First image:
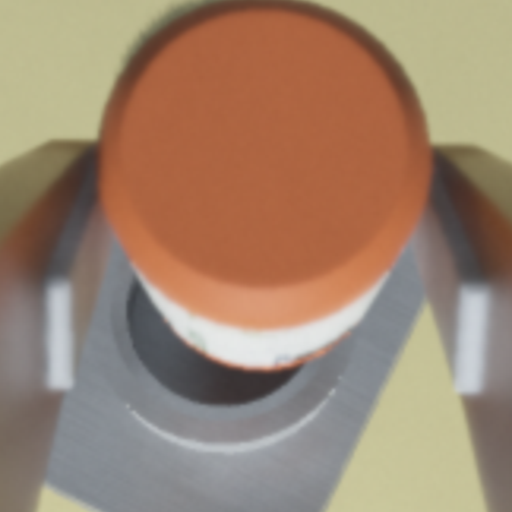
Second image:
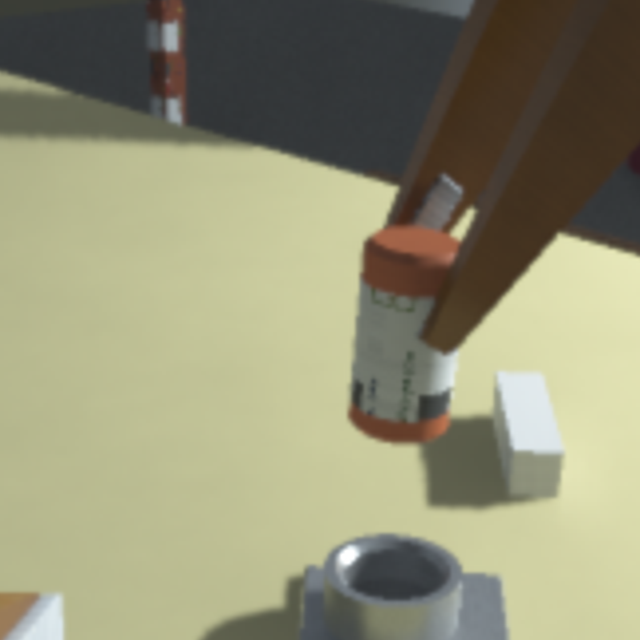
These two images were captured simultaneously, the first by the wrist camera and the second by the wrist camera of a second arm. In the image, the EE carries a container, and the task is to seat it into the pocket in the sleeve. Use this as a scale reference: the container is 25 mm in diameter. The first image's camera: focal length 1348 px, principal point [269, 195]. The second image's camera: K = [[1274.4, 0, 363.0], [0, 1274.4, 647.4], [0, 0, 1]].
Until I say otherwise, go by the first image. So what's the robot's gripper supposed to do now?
Tilt the container's top 3 degrees up in the image, pivoting on its bottom. Shift the container 4.9 mm left and 1.2 mm up in the image. Then slide it straight in.
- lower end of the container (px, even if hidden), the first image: [262, 253]
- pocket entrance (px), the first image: [223, 306]
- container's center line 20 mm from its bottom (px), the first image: [263, 216]
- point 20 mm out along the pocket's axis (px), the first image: [220, 276]
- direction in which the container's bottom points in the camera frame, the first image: [-0.01, 0.21, 0.98]
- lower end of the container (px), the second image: [397, 426]
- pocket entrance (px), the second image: [393, 568]
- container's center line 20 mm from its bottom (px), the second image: [405, 349]
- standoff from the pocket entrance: 38.7 mm
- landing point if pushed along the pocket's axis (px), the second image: [389, 559]
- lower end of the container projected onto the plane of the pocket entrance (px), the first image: [259, 315]
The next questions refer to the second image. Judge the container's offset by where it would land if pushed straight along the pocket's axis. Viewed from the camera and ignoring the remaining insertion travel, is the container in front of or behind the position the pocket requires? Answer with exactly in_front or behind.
behind
